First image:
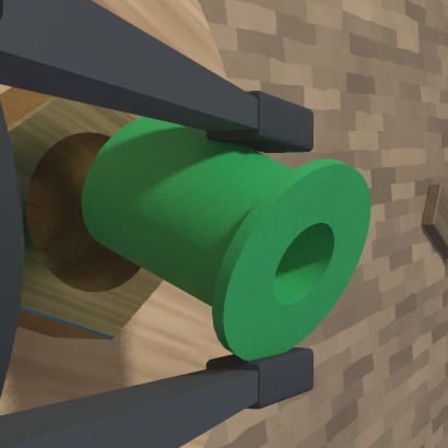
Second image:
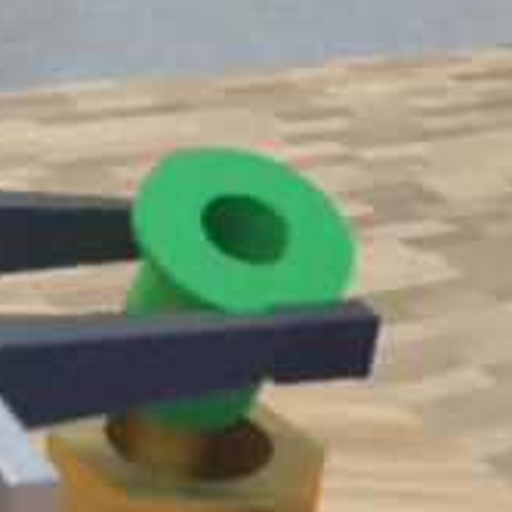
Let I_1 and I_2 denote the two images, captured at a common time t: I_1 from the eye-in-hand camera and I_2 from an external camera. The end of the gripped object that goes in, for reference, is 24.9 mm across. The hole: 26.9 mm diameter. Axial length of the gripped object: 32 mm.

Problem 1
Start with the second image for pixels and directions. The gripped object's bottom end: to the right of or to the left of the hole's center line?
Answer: left
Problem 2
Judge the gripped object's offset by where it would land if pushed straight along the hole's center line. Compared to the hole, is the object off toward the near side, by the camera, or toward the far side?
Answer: Toward the far side, 4.1 mm.
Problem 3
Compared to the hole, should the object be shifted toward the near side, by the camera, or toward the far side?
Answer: Toward the near side, 4.1 mm.
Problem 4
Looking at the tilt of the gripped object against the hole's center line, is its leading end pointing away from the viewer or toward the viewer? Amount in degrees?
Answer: 22.2° away
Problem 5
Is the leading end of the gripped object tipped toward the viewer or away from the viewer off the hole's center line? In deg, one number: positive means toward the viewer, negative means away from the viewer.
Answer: -22.2
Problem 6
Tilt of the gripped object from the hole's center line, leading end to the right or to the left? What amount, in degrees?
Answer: 11.3° left
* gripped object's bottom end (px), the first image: (150, 182)
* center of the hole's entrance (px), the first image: (98, 212)
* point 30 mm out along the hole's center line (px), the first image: (255, 210)
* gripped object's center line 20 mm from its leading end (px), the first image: (245, 232)
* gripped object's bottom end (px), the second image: (183, 364)
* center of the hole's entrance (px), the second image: (188, 438)
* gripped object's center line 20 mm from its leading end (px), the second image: (222, 281)
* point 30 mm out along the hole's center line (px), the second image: (215, 262)
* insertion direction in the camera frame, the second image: [-0.13, 0.93, 0.34]
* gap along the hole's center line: 10.4 mm
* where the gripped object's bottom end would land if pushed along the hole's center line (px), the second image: (175, 423)
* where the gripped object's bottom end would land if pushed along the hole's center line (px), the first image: (98, 183)
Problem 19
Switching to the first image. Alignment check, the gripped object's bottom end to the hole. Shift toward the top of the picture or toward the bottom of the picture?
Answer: down
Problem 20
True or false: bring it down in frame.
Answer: True
